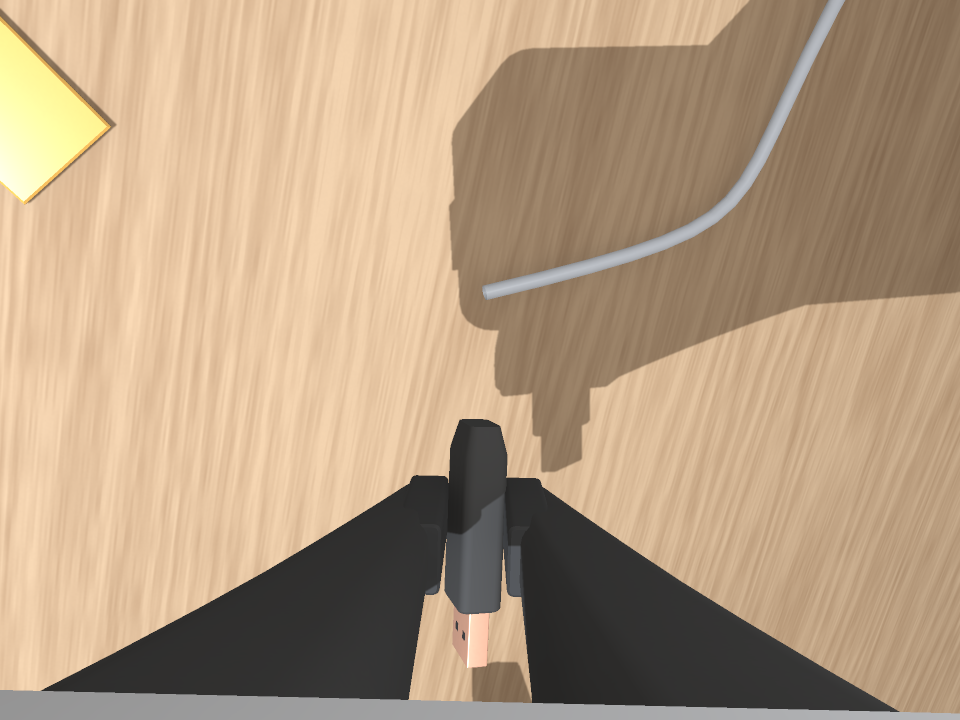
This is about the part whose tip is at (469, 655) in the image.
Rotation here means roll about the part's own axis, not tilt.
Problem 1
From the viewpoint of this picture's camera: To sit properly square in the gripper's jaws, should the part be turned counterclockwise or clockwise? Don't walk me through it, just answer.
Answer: Clockwise

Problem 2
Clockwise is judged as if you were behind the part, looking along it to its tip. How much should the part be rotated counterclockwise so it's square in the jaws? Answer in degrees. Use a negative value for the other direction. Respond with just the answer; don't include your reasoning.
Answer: -17

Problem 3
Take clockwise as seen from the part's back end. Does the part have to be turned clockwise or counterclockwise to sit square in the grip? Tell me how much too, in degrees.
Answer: Clockwise, 17°
